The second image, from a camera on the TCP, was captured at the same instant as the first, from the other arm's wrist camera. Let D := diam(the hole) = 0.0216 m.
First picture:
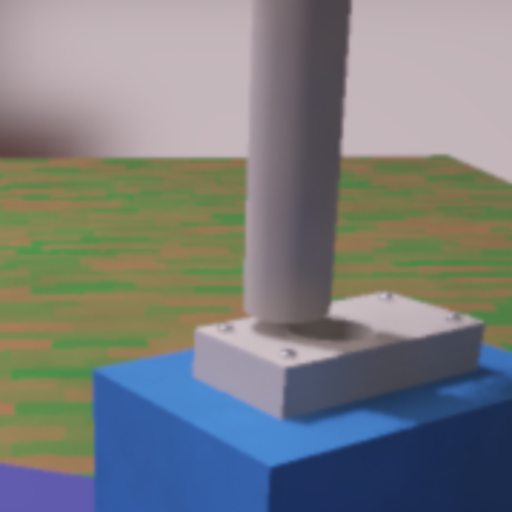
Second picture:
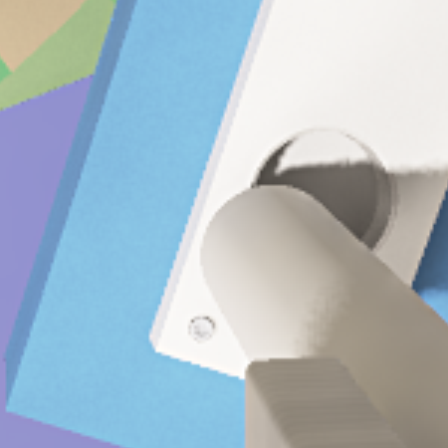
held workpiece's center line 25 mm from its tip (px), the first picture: [291, 206]
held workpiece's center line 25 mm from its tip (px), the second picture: [298, 290]
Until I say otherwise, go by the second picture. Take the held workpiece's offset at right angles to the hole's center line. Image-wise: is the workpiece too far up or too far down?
Too far down
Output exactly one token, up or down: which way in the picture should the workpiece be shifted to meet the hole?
up
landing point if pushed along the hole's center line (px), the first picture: [285, 327]
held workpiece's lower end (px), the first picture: [287, 308]
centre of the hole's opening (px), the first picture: [331, 327]
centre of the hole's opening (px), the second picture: [323, 203]
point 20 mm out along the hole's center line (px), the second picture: [347, 216]
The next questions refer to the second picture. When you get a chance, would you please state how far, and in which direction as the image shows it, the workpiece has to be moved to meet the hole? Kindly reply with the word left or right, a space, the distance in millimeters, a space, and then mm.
right 8.6 mm
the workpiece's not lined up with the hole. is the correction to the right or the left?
to the right
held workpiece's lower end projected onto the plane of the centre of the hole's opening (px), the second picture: [265, 250]
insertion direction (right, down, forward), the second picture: [-0.03, -0.24, 0.97]
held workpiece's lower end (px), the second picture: [270, 254]
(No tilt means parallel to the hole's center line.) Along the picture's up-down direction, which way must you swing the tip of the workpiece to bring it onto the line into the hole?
Downward
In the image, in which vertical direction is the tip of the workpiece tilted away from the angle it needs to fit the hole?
Up
